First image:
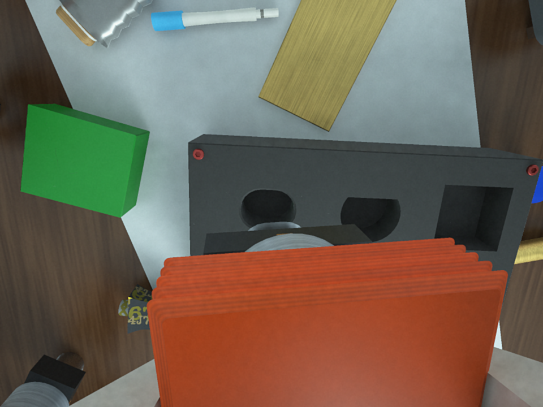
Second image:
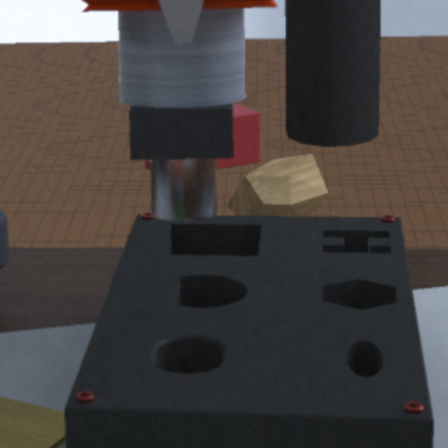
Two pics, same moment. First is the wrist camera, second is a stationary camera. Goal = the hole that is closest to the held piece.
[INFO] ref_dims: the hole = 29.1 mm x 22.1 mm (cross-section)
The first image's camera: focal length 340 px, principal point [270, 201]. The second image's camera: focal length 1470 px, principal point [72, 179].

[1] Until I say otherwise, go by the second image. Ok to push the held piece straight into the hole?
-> Not yet. Tilt the held piece's back end 6.1° closer to the camera, pivoting on its tip. Roll it 4.1° clockwise, as seen from its back end. Shift the held piece 0.1 cm right and 0.3 cm closer to the camera. Then slide it straight in.
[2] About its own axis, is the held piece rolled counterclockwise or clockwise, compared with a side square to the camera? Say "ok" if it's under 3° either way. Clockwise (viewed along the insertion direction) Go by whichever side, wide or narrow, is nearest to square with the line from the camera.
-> ok
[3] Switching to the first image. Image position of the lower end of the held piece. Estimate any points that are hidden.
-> [274, 245]
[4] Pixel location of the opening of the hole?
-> [267, 210]
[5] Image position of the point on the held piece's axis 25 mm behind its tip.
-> [284, 275]
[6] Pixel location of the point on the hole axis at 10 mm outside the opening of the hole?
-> [267, 216]
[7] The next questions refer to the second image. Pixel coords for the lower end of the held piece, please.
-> [184, 212]
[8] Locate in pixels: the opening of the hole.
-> [189, 353]
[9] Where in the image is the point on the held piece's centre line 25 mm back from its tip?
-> [183, 134]
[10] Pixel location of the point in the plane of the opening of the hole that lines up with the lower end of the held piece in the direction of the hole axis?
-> [187, 350]
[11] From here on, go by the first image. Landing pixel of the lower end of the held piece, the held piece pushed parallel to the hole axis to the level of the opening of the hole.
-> [272, 208]
